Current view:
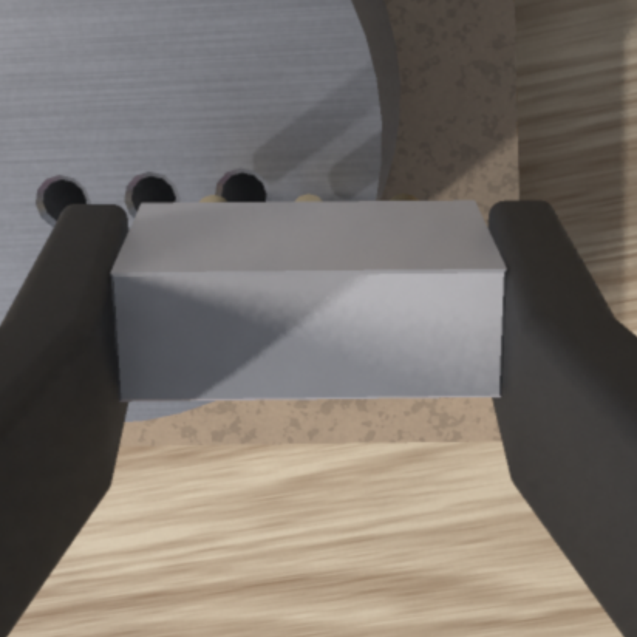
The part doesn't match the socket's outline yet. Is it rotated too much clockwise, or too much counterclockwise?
It's rotated too much clockwise.

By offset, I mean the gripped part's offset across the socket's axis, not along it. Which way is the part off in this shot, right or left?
It's off to the right.

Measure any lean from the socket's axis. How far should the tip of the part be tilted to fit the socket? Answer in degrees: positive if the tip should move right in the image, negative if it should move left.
+8°

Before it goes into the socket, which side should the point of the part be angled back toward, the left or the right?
It should be angled back toward the right.

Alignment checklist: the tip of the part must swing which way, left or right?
right
